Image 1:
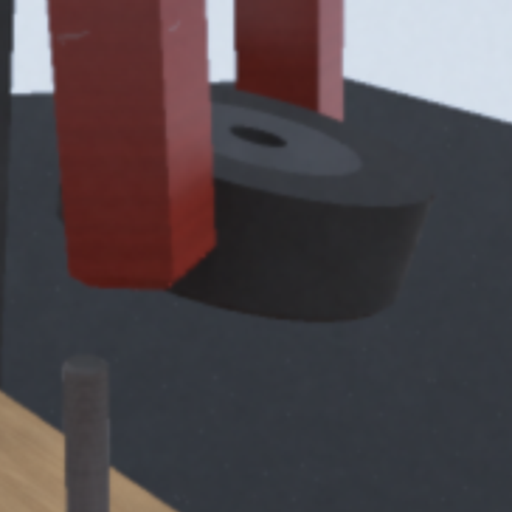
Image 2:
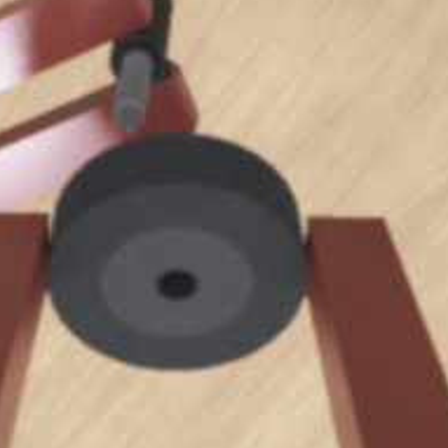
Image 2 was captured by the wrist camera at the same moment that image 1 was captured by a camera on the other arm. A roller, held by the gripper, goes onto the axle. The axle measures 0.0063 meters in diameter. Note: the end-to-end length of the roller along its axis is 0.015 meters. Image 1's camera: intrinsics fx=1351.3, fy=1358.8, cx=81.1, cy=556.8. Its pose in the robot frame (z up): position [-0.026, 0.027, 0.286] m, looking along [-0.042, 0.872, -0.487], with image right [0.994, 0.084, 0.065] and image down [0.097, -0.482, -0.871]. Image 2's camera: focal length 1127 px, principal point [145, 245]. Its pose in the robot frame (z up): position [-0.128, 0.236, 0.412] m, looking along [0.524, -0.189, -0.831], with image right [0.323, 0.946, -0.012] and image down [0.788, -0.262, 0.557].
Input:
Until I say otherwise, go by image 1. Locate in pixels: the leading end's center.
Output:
[227, 247]
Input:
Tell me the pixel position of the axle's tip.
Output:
[85, 361]
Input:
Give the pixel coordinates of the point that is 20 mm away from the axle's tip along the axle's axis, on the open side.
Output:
[82, 213]
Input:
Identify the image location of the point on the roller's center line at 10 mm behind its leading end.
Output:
[247, 173]
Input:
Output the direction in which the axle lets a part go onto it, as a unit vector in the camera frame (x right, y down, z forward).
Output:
[0.02, 0.87, 0.50]
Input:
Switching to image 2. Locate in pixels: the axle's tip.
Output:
[128, 116]
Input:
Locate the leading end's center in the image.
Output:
[175, 229]
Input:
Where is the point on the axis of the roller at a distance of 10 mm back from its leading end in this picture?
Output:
[176, 266]
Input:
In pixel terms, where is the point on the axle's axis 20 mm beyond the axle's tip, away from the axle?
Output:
[120, 161]
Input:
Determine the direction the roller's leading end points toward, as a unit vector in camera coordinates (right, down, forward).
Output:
[0.01, -0.68, 0.74]
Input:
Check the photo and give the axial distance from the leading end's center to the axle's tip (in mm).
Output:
15 mm
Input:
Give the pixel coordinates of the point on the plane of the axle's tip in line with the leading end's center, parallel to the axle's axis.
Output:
[178, 193]
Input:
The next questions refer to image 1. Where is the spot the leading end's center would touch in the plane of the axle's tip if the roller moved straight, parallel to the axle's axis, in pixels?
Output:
[223, 352]
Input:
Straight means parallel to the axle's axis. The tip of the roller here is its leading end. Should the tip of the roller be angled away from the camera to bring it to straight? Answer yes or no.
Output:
no
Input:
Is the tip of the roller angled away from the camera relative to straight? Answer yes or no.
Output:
yes
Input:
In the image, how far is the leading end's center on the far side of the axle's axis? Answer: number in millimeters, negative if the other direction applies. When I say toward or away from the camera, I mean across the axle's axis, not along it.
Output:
+3
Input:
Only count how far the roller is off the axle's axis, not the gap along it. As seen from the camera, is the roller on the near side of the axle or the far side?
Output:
far
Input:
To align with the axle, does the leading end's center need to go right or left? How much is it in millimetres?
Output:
left, 19 mm
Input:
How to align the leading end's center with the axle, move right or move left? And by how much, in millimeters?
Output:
left, 19 mm
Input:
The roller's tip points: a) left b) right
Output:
a
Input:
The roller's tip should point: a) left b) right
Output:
b
